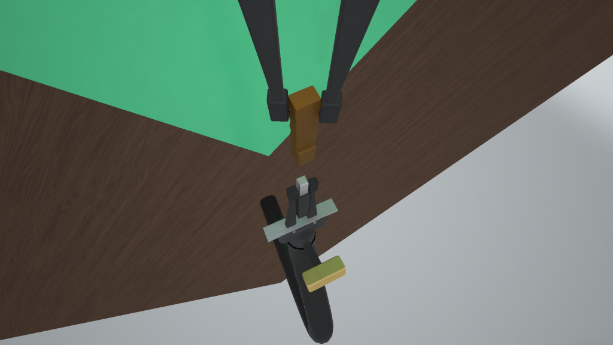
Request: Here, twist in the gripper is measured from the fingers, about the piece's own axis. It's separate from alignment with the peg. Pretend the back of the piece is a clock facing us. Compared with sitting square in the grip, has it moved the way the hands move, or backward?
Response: It has moved backward, 28°.
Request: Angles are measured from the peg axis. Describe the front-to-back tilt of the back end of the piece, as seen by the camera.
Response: Leaning toward the camera
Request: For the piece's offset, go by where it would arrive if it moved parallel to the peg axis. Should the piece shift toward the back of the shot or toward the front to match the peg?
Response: Toward the back
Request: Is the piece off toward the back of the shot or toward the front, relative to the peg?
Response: Toward the front
